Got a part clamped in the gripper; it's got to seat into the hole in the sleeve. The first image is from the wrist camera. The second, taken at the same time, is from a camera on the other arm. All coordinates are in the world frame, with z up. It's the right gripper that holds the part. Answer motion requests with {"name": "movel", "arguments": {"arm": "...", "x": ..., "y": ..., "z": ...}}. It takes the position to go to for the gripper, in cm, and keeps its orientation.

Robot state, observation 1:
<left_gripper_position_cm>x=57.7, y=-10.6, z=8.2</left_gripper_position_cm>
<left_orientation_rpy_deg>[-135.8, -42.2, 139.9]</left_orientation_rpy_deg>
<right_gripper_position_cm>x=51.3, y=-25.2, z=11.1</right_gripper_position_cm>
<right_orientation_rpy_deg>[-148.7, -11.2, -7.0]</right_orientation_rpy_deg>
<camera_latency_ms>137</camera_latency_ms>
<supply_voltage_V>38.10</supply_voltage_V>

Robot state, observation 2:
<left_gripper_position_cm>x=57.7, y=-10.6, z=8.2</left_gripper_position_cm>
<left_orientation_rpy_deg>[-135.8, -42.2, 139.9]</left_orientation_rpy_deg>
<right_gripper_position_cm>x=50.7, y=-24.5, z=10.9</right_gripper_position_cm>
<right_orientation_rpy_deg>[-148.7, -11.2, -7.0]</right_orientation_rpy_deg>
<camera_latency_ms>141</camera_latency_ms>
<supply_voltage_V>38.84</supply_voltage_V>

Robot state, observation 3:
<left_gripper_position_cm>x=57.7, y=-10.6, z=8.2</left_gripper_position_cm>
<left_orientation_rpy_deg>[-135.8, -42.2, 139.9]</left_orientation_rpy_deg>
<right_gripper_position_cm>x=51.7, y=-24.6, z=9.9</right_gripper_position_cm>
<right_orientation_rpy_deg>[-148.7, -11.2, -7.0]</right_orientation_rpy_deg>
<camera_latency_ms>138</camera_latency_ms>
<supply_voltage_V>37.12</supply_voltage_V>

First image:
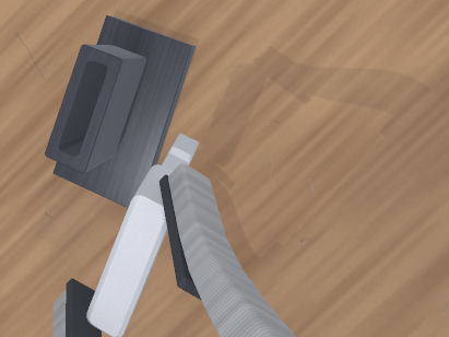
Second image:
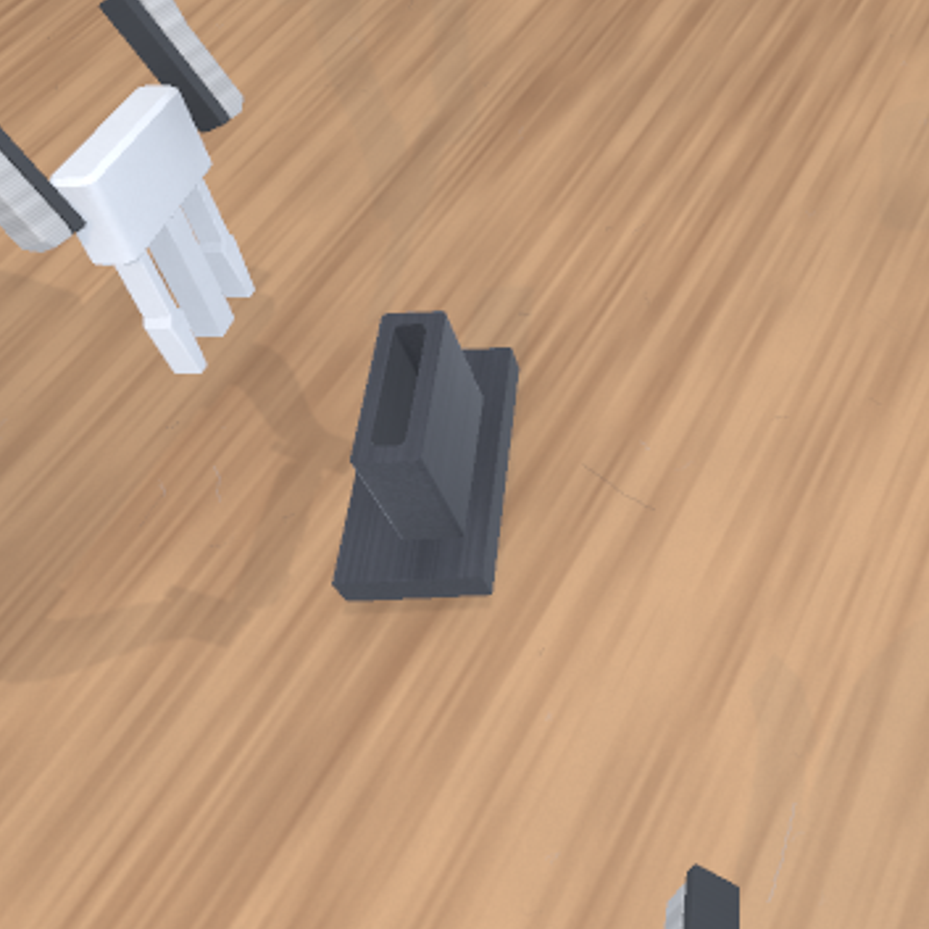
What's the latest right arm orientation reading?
[-148.7, -11.2, -7.0]

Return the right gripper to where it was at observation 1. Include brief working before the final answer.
Now at x=51.7, y=-24.6, z=9.9
Move by x=-0.4, y=-0.6, z=1.2
x: 51.7 - 0.4 = 51.3
y: -24.6 - 0.6 = -25.2
z: 9.9 + 1.2 = 11.1
So: {"name": "movel", "arguments": {"arm": "right", "x": 51.3, "y": -25.2, "z": 11.1}}
